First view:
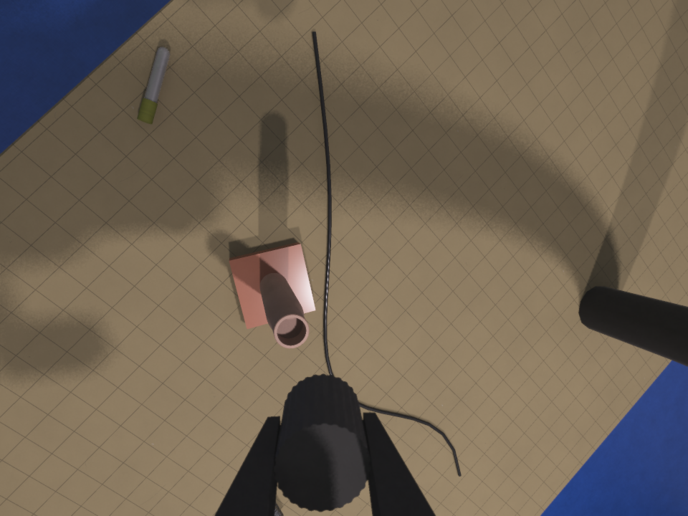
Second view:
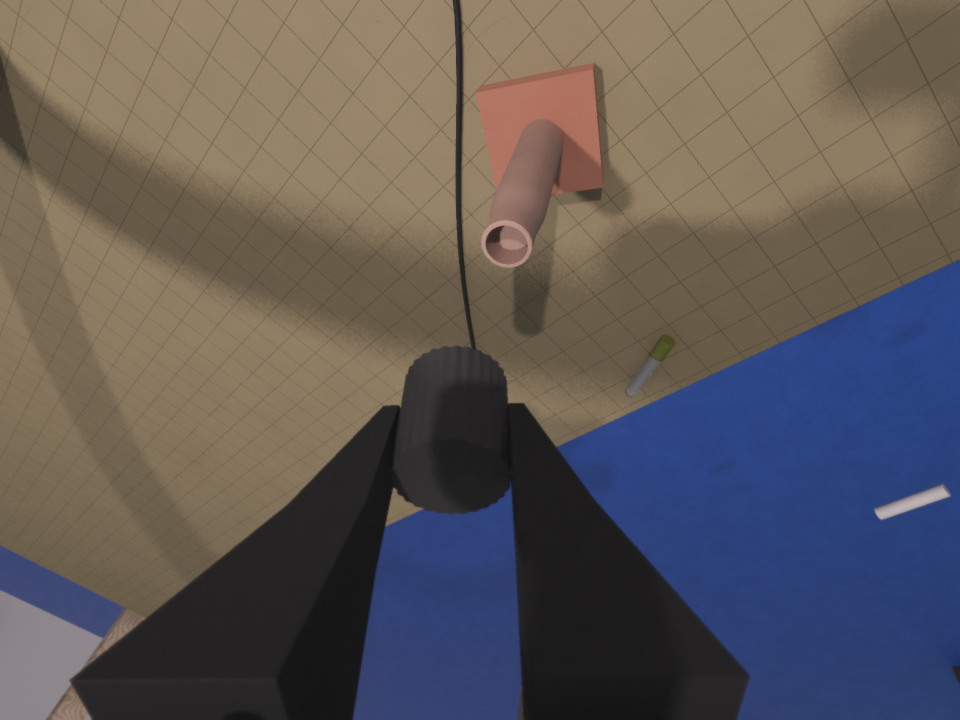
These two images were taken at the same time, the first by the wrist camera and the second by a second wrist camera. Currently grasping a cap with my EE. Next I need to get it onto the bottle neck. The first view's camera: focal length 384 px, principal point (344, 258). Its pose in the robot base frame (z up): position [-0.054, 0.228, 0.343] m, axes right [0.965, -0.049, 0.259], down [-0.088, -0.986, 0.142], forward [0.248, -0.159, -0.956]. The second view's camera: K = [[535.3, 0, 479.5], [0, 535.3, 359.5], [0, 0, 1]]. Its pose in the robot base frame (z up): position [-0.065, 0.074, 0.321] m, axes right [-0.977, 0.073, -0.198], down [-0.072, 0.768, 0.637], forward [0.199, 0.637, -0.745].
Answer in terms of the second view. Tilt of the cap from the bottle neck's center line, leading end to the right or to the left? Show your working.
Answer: Leading end at (456, 385)
20 mm back along its center line: (452, 449)
If it were straight, that would be at (434, 448)
The difference has a component of 17.6 px to the right
At about 4.71 px/mm, that's 17.6 / 4.71 = 3.7 mm
Its back end leans asin(3.7 / 20) = 11° that way, so its leading end points to the left
Answer: Left
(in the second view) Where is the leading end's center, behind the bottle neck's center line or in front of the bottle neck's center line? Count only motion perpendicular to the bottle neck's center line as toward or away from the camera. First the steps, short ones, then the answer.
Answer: The second view: leading end at (456, 385), bottle neck at (506, 245)
The first view: leading end at (321, 409), bottle neck at (291, 331)
Let g be the gap along the axis, d the offset away from the second view's camera, and s the offset to the right in the second view
s ≈ -0.7 mm
In the second view it looks 34.8 mm out along the axis: 0.49 g + 0.87 d = 34.8
In the first view it looks 26.8 mm out along the axis: 0.35 g - 0.76 d - 0.55 s = 26.8
Solving: g = 73.0 mm, d = -1.1 mm
Answer: In front
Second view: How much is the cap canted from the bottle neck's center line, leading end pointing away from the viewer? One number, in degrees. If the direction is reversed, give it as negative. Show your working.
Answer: Leading end at (456, 385)
20 mm back along its center line: (452, 449)
If it were straight, that would be at (434, 448)
The difference has a component of 3.1 px toward the viewer
At about 2.95 px/mm, that's 3.1 / 2.95 = 1.1 mm
Its back end leans asin(1.1 / 20) = 3° that way, so its leading end points away from the viewer
Answer: 3
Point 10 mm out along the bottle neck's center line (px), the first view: (294, 338)
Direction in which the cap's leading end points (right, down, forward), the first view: [-0.07, -0.14, 0.99]
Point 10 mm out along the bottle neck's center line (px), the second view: (501, 259)
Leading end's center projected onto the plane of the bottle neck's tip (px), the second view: (505, 241)
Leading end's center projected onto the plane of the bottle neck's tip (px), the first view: (292, 334)
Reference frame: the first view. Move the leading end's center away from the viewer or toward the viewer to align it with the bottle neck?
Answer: Toward
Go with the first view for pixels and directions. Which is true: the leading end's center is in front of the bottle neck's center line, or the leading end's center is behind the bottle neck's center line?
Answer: Behind
